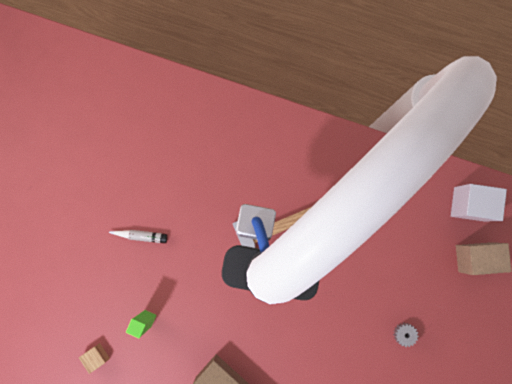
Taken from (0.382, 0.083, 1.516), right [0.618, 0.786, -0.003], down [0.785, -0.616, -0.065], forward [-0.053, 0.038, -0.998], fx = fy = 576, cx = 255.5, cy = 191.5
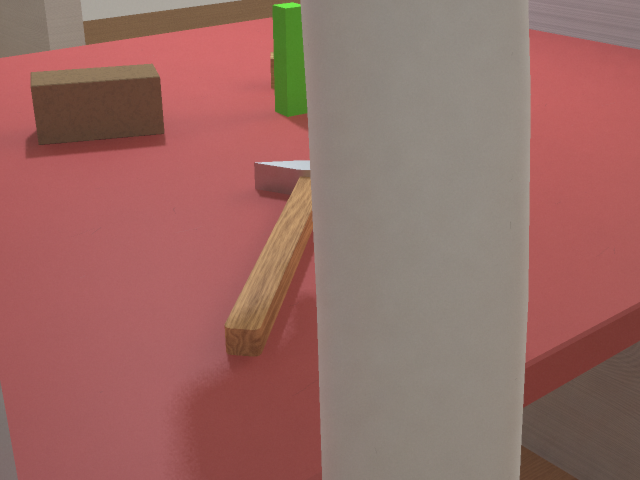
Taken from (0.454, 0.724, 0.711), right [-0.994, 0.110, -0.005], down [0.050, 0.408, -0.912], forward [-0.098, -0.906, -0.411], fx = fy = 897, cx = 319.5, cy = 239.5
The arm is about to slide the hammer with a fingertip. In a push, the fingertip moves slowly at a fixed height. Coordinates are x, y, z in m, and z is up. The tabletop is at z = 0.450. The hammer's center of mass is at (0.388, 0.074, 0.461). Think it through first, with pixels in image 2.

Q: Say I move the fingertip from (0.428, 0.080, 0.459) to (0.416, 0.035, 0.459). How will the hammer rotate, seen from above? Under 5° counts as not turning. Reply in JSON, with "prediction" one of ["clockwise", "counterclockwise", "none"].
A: Center of mass: (314, 188)
Path: (263, 196) to (274, 175)
Looking along the push, its line passes 0.037 m left of the center of mass.
Pushing on the left turns it clockwise.
Answer: {"prediction": "clockwise"}
